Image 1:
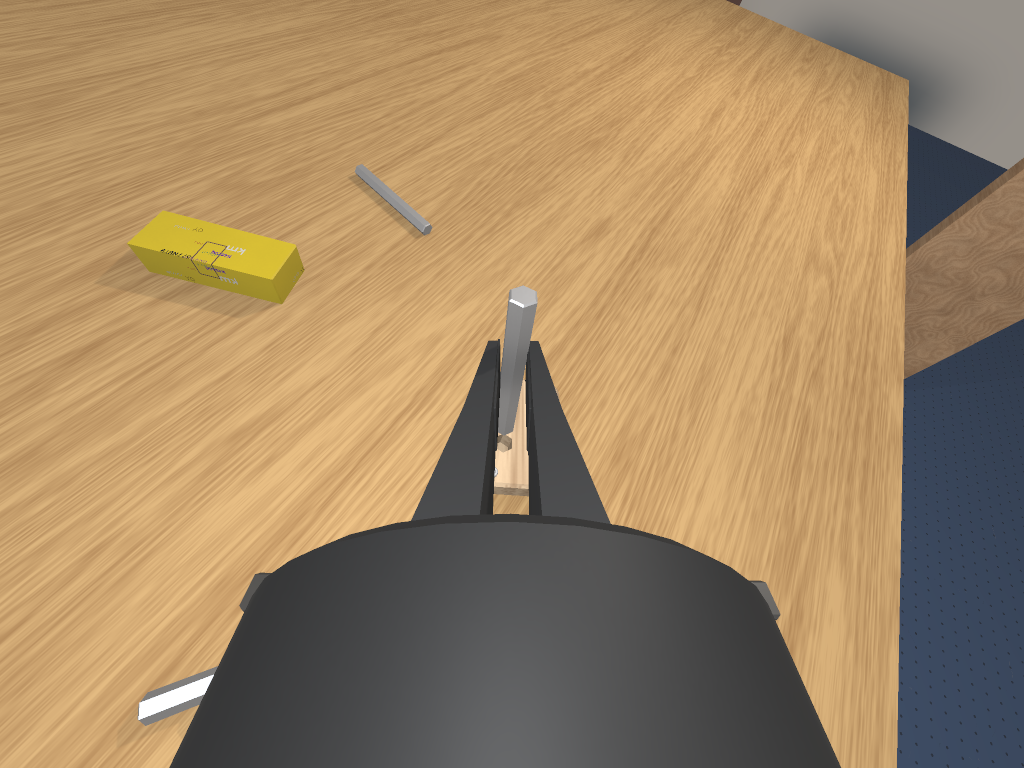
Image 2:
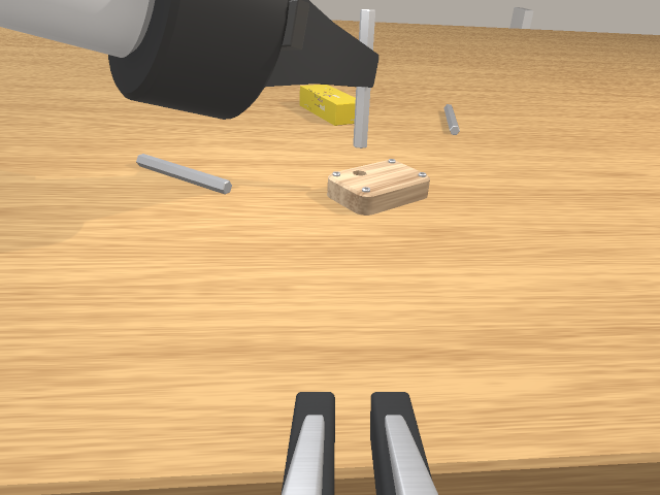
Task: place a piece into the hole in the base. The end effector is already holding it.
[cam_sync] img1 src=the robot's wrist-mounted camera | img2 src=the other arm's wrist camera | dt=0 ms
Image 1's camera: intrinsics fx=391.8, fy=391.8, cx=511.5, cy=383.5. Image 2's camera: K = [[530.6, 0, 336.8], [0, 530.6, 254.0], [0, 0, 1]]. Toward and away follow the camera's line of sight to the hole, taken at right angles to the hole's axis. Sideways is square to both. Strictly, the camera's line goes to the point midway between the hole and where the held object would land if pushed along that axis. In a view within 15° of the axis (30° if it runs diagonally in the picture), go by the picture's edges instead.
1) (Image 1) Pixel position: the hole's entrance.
(503, 442)
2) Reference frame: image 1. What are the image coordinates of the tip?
(504, 427)
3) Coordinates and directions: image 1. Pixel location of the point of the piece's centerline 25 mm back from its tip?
(509, 393)
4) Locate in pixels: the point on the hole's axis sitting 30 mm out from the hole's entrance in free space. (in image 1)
(516, 412)
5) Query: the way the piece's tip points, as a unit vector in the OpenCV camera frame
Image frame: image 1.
[-0.09, 0.57, 0.82]
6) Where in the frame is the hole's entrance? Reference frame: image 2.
(359, 173)
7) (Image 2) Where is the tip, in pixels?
(359, 147)
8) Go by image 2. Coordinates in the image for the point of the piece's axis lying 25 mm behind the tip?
(362, 102)
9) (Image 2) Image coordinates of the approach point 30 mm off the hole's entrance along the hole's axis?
(363, 122)
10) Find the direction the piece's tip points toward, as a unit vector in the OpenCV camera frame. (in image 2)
[-0.04, 0.92, 0.40]
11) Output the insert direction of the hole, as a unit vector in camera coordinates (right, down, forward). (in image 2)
[-0.05, 0.87, 0.50]
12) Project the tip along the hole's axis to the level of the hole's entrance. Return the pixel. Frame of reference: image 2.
(357, 171)
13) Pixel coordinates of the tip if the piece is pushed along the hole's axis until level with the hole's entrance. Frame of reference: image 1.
(498, 441)
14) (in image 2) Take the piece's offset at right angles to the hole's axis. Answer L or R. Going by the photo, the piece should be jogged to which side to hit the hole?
R
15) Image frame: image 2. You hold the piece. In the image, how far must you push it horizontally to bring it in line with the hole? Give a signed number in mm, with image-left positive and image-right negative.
-1.1 mm
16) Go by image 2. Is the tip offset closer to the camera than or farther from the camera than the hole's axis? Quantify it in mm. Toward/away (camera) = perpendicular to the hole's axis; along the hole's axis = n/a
2.1 mm farther
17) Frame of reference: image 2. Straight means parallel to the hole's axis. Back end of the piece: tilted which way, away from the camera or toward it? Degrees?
Away from the camera, 7°
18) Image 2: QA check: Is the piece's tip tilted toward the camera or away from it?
The tip is tilted 7° toward the camera.
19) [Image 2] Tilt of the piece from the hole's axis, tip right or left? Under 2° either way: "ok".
ok
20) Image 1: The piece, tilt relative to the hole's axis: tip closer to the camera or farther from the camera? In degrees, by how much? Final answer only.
1° closer
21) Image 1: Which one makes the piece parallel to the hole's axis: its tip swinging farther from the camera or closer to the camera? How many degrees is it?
1° farther
